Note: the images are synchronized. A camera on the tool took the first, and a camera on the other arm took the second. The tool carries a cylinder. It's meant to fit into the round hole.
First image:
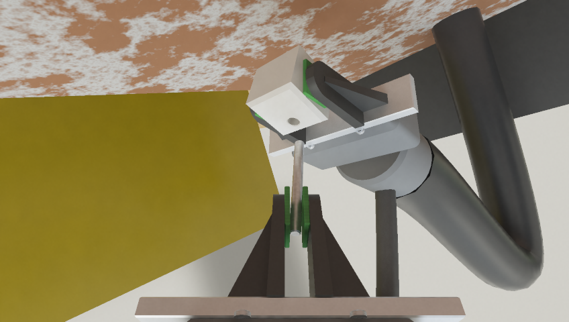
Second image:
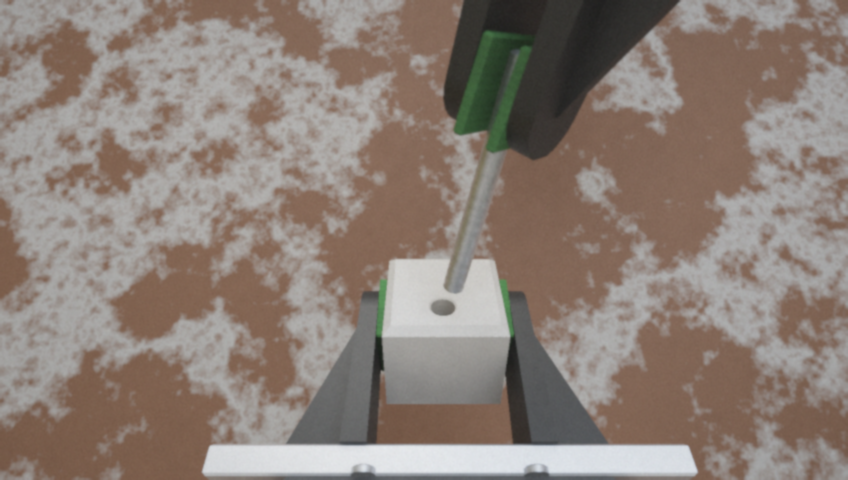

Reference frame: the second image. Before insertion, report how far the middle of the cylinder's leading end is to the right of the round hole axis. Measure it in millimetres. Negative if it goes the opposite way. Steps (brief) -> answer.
Tip at [452, 288], round hole at [442, 306]
Gap along the axis ≈ 9.9 mm
Pushed straight in, it lands at [451, 321]
Its miss has a component of 8.7 px to the right
Scale that way ≈ 4.23 px/mm
Offset = 8.7 / 4.23 = 2.1 mm
Answer: 2.1
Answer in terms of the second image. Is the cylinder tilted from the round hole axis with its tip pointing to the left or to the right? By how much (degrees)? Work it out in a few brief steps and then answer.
Tip at [452, 288]
30 mm back along its center line: [490, 162]
If it were straight, that would be at [457, 164]
The difference has a component of 33.3 px to the right
At about 5.35 px/mm, that's 33.3 / 5.35 = 6.2 mm
Its tail end leans asin(6.2 / 30) = 12° that way, so its tip points to the left
Answer: Left, 12°
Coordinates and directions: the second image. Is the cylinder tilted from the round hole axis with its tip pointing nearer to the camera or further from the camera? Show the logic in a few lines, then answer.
If it were straight, the cylinder would be seen about 50° from end-on
It's seen about 56° from end-on
Its tail end leans 56 - 50 = 6° further from the camera, so its tip points nearer to the camera
Answer: Nearer
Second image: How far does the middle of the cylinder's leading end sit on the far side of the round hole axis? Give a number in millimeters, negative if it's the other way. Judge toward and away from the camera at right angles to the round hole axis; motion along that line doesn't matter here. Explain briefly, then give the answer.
The second image: tip at [452, 288], round hole at [442, 306]
The first image: tip at [299, 142], round hole at [293, 122]
Let g be the gap along the axis, d the offset away from the second image's camera, and s the offset to the right in the second image
s ≈ 2.1 mm
In the second image it looks 3.9 mm out along the axis: 0.74 g + 0.67 d - 0.01 s = 3.9
In the first image it looks 9.3 mm out along the axis: 0.79 g - 0.44 d - 0.41 s = 9.3
Solving: g = 10.0 mm, d = -5.2 mm
Answer: -5.2
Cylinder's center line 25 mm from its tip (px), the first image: [297, 182]
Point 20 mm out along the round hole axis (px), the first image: [286, 155]
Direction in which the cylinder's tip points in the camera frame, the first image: [0.07, -0.74, 0.67]
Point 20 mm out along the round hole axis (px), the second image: [444, 237]
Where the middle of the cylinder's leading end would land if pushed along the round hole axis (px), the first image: [302, 127]
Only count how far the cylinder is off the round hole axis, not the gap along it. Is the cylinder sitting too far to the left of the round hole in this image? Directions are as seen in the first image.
No
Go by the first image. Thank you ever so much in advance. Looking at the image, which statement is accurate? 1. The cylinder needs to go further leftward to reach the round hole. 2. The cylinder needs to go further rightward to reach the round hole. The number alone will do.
1
